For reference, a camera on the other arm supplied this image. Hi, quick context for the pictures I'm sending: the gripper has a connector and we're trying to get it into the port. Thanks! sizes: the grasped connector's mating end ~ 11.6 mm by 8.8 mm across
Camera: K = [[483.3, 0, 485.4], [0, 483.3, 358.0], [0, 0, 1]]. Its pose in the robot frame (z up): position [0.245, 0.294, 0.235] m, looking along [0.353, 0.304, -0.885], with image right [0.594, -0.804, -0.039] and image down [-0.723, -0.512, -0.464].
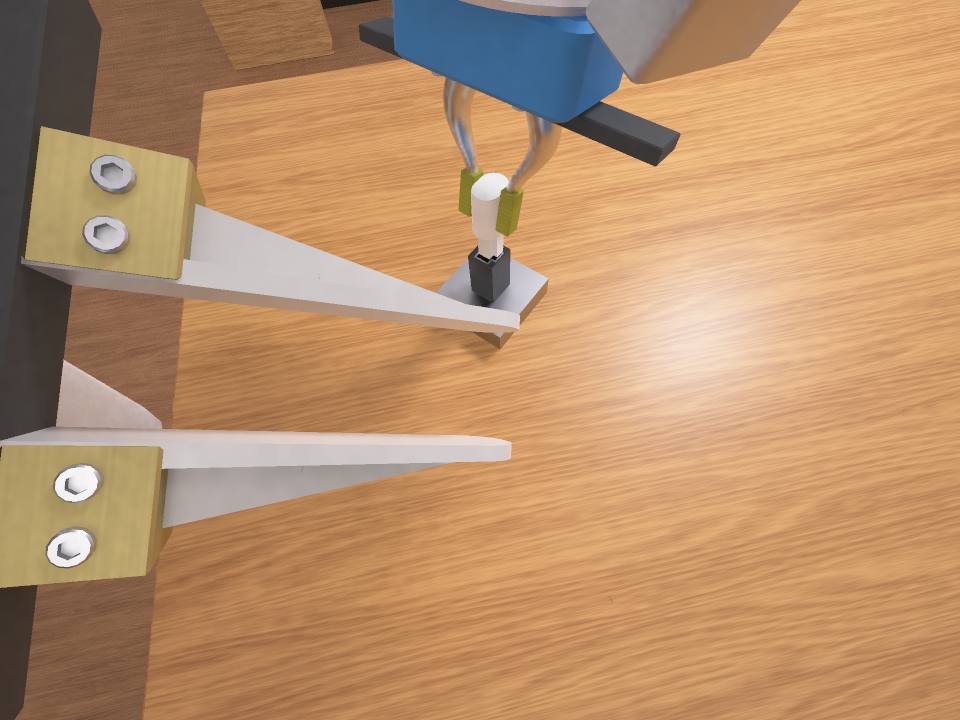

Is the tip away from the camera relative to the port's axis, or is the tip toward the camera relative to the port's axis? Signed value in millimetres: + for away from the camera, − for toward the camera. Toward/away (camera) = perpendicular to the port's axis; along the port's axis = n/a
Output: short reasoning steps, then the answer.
Tip at (491, 249), port at (489, 251)
Gap along the axis ≈ 6.2 mm
Pushed straight in, it lands at (491, 257)
Its miss has a component of 5.8 px toward the camera
Scale that way ≈ 1.56 px/mm
Offset = 5.8 / 1.56 = 3.7 mm
Final answer: -3.7
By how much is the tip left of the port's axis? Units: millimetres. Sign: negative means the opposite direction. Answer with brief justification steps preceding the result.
Tip at (491, 249), port at (489, 251)
Gap along the axis ≈ 6.2 mm
Pushed straight in, it lands at (491, 257)
Its miss has a component of 2.0 px right
Scale that way ≈ 1.99 px/mm
Offset = 2.0 / 1.99 = 1.0 mm
Final answer: -1.0
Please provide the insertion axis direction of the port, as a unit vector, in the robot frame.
[0.00, 0.00, -1.00]
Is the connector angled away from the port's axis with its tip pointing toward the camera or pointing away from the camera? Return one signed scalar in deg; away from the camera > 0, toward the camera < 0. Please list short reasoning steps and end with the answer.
Tip at (491, 249)
30 mm back along its center line: (490, 202)
If it were straight, that would be at (488, 203)
The difference has a component of 1.6 px away from the camera
At about 1.69 px/mm, that's 1.6 / 1.69 = 0.9 mm
Its upper end leans asin(0.9 / 30) = 2° that way, so its tip points toward the camera
Final answer: -2
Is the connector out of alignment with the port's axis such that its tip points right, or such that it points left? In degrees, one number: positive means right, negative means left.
-1
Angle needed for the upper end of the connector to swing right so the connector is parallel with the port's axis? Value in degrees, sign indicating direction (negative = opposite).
-1
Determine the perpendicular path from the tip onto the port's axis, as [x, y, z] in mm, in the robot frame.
[2.3, 3.1, 0.0]
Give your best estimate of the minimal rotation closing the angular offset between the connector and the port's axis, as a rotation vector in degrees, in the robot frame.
[0, -2, 0]
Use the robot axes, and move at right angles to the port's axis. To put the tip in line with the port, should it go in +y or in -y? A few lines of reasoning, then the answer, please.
Move right ≈ -1.0 mm, along [0.62, -0.78, 0.00]
Move away from the camera ≈ 3.7 mm, along [0.78, 0.62, 0.00]
y: -1.0 × -0.78 + 3.7 × 0.62 = 3.1 mm
Final answer: +y
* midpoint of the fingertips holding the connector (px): (487, 220)
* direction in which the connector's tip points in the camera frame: [0.02, 0.49, 0.87]
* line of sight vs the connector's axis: 42°
